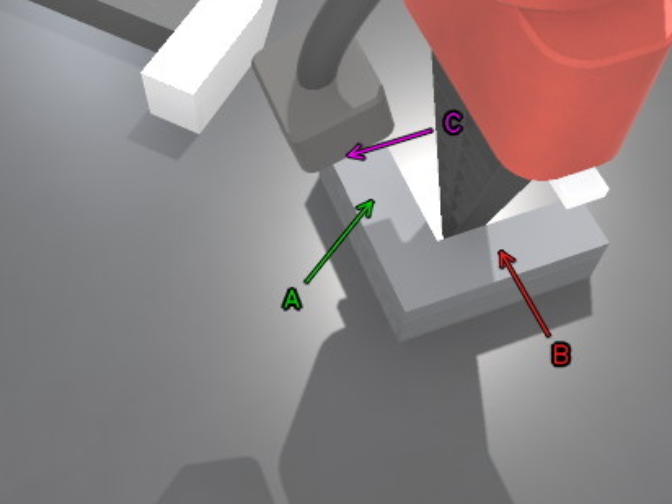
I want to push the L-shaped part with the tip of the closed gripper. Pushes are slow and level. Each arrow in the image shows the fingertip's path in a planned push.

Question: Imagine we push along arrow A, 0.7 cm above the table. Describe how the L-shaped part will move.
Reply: It slides, and turns clockwise by about 20° (seen from above).
